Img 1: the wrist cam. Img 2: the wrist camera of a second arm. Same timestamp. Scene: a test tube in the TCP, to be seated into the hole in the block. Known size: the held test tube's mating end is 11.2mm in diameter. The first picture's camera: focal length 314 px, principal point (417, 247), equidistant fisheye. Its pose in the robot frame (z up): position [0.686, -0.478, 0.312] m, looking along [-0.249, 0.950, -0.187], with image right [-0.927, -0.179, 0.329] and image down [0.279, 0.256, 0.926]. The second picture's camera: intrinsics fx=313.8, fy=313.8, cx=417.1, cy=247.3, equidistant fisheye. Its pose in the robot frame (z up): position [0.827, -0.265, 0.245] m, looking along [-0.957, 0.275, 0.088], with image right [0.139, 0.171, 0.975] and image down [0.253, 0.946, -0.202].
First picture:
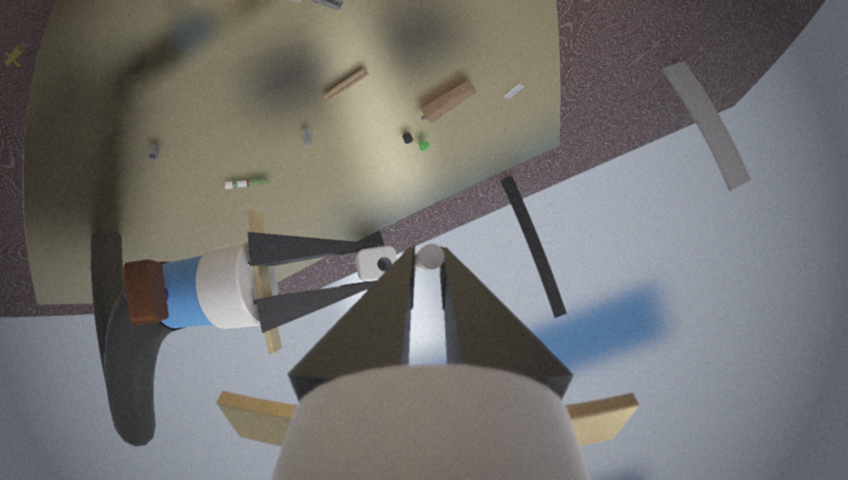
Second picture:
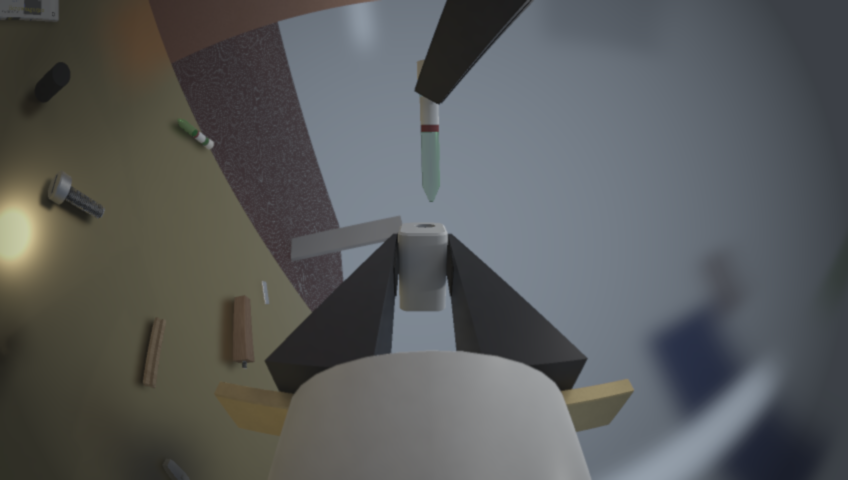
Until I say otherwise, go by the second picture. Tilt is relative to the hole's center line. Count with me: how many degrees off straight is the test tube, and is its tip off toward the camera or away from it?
5.0 degrees, away from the camera.
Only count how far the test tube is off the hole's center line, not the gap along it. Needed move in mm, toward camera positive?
19.0 mm
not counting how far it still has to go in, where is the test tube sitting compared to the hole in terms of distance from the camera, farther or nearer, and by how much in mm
farther, 19.0 mm
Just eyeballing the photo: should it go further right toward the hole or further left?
It should go further left.
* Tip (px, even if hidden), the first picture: (410, 265)
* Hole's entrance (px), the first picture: (384, 264)
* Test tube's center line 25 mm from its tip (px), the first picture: (414, 263)
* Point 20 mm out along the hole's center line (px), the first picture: (387, 263)
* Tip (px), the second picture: (431, 201)
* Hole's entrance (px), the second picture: (424, 225)
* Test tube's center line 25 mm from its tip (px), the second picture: (430, 162)
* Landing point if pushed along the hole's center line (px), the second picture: (431, 220)
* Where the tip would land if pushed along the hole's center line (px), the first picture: (407, 265)
